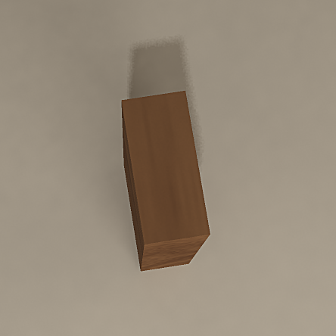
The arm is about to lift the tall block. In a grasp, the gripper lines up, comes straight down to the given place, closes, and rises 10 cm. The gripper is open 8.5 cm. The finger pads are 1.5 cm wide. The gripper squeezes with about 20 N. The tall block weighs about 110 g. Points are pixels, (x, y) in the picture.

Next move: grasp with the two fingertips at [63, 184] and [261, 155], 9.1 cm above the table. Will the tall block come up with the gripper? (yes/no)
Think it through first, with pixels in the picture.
Way in: clear.
The fingers overlap it by 2.4 cm from their tips.
Width at the pads: 2.5 cm
Once gripped, the pads press on it head-on.
Weight: about 110 g
Center of mass: [159, 193], 0.4 cm horizontally from the middle of where it's gripped
The pads can hold that.
Answer: yes
